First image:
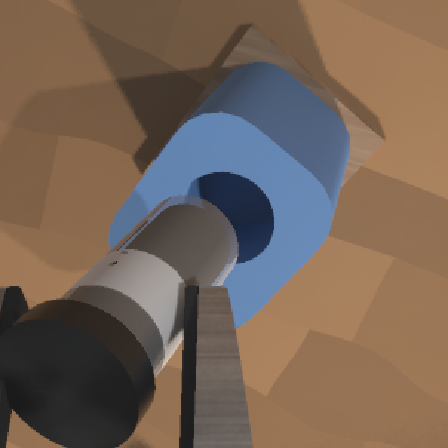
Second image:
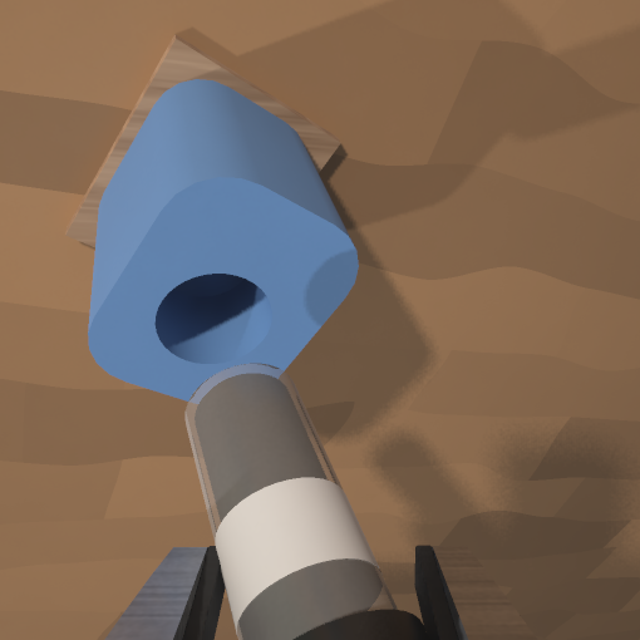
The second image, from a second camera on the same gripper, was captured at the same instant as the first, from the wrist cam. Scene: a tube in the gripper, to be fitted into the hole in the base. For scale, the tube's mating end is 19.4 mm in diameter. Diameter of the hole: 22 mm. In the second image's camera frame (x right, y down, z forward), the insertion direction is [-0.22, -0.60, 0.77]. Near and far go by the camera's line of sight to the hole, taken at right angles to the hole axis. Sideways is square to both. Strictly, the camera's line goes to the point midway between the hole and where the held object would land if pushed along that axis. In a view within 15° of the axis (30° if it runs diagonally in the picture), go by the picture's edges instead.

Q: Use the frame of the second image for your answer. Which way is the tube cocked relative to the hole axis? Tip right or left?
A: left
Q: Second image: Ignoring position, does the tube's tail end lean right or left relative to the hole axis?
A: right
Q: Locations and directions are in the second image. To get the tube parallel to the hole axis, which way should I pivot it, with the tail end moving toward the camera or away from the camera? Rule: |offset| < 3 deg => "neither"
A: neither
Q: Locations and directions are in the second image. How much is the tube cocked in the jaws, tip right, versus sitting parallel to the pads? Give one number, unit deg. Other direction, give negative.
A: -19
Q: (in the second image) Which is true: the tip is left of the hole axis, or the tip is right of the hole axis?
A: right
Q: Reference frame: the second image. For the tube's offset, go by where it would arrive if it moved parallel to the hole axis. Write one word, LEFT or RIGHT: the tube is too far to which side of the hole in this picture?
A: RIGHT
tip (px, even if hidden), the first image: [193, 239]
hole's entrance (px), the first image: [225, 219]
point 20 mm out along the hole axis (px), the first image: [203, 259]
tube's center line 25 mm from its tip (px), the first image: [140, 301]
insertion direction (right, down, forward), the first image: [0.20, -0.51, 0.84]
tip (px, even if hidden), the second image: [241, 403]
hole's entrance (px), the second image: [214, 321]
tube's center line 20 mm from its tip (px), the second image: [273, 497]
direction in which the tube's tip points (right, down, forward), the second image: [-0.33, -0.57, 0.76]
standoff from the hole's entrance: 19 mm
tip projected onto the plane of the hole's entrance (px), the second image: [228, 333]
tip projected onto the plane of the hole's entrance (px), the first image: [215, 203]
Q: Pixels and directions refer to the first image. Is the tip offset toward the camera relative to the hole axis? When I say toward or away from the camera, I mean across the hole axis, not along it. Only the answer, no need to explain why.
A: yes
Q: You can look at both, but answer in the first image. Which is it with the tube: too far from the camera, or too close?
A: Too close to the camera, 2 mm.
